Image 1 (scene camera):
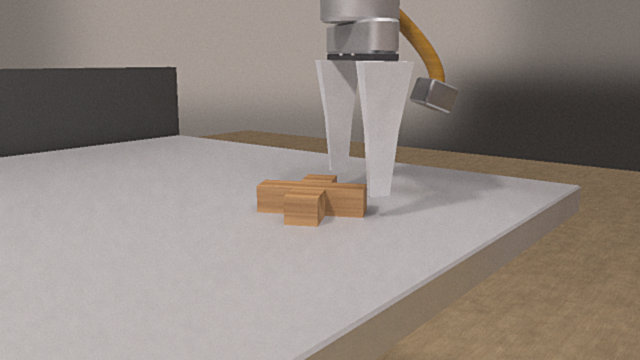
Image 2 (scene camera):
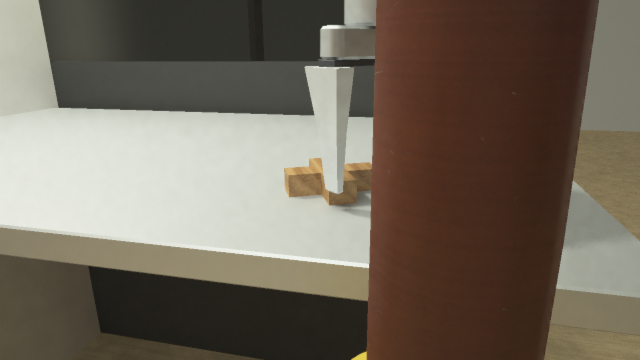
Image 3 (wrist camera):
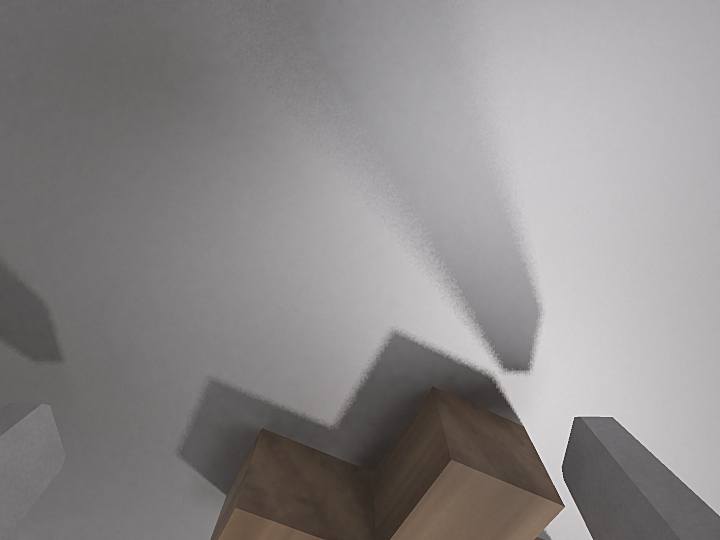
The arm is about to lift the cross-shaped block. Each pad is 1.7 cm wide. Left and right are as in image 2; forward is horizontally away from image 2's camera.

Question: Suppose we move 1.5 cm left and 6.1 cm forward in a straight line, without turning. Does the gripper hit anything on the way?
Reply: Yes.
